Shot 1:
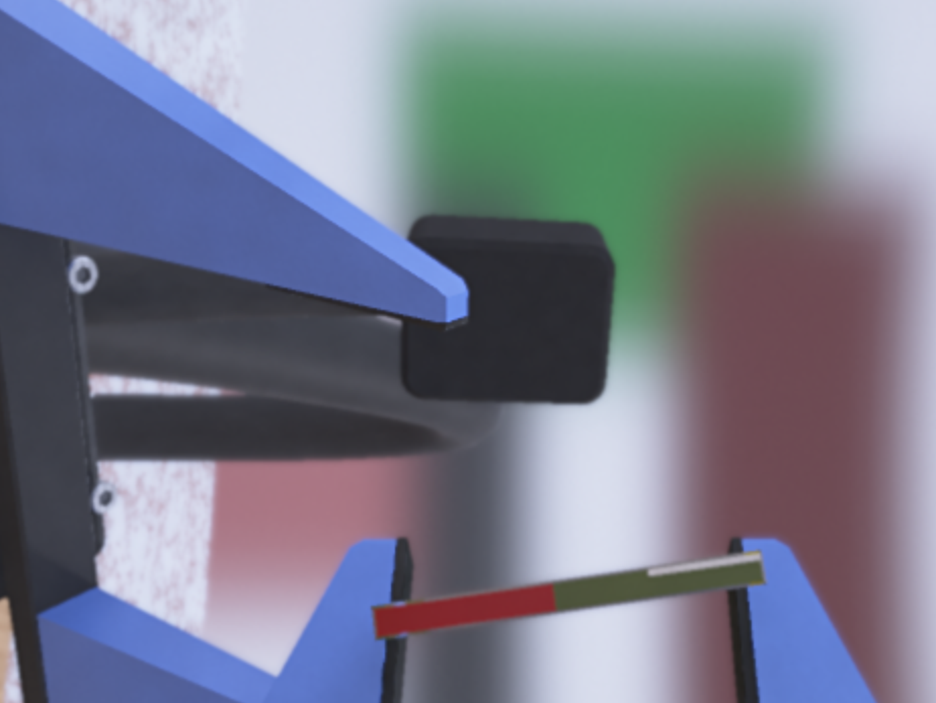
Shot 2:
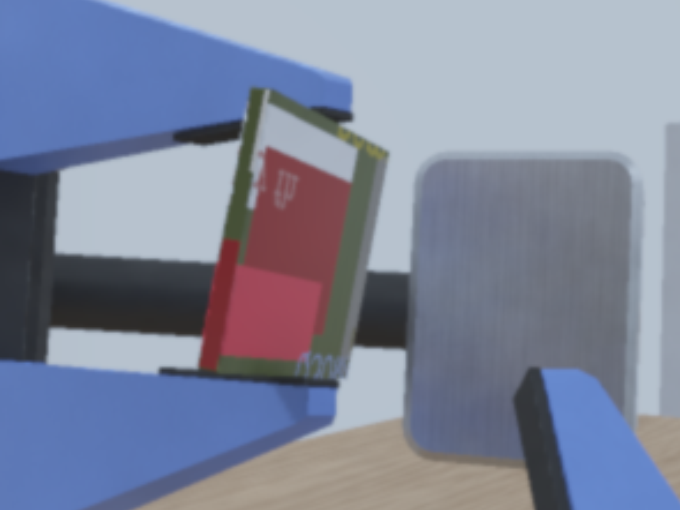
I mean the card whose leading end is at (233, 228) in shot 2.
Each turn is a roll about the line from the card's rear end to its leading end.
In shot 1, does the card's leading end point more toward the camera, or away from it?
away
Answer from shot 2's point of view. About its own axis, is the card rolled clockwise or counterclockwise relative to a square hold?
clockwise
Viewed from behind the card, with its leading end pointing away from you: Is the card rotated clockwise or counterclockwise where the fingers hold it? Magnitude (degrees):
counterclockwise, 8.2 deg
